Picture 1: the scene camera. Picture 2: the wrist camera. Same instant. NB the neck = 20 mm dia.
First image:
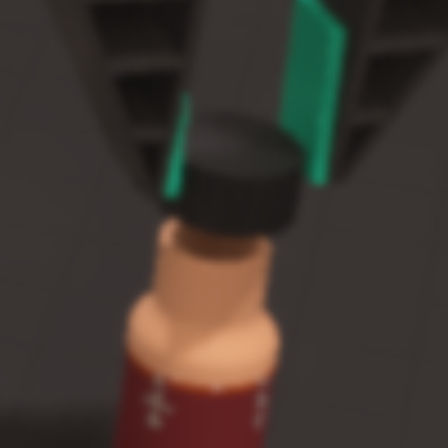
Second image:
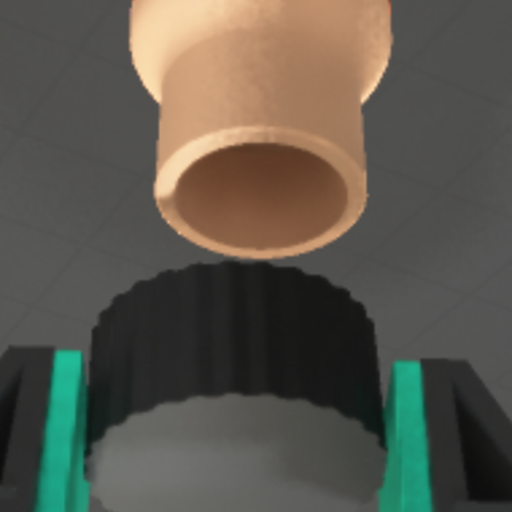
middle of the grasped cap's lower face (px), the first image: (223, 203)
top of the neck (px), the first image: (215, 240)
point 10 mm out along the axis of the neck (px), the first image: (221, 193)
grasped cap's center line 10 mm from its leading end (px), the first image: (231, 156)
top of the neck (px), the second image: (260, 198)
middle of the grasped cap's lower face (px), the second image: (233, 343)
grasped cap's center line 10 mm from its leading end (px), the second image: (235, 445)
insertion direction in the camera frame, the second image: [0.02, -0.70, 0.72]
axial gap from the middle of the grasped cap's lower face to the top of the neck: 11.6 mm
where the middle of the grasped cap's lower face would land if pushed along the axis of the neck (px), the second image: (234, 239)
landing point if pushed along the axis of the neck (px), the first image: (216, 258)
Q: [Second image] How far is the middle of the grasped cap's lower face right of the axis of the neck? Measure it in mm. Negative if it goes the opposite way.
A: -2.5
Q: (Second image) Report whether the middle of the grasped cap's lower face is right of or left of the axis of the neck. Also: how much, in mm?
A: 2.5 mm left
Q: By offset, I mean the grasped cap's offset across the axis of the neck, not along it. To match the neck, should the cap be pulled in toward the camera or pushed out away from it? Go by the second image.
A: Pulled in
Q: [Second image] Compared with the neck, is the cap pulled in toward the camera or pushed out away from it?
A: Pushed out
